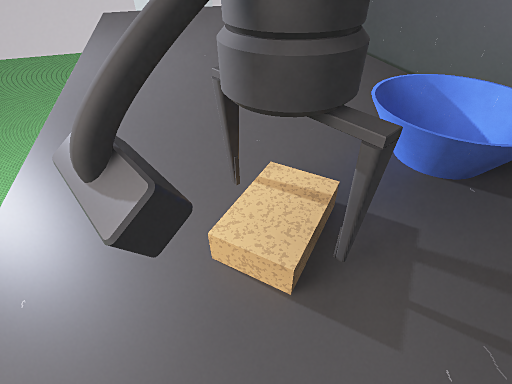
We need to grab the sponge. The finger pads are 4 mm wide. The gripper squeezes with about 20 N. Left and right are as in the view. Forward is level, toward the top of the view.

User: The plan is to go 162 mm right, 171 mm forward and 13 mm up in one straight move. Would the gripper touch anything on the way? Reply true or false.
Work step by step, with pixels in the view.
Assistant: Path of the gripper's tip: (280, 215) to (405, 106)
Height above the table: 17 mm to 30 mm
After 124 mm, a finger hits the bowl at (435, 134).
Answer: true
